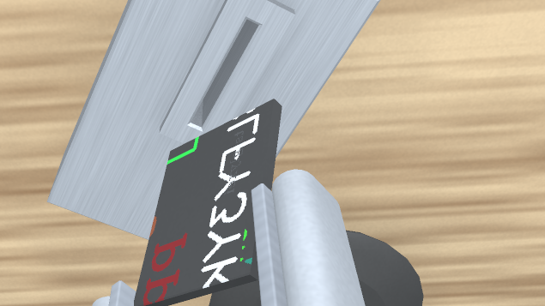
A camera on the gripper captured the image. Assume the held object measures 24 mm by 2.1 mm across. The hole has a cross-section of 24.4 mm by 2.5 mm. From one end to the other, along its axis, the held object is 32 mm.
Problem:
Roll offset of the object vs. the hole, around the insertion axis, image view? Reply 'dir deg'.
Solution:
cw 22
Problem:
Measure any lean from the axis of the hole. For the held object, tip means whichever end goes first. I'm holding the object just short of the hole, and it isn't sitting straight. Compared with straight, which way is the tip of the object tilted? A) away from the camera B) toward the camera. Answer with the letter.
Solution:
B
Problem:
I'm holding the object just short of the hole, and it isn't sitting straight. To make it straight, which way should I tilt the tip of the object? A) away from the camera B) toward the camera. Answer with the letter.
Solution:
A
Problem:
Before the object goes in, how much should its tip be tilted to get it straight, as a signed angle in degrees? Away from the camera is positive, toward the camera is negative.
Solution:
+18°
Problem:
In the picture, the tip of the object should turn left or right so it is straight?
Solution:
left
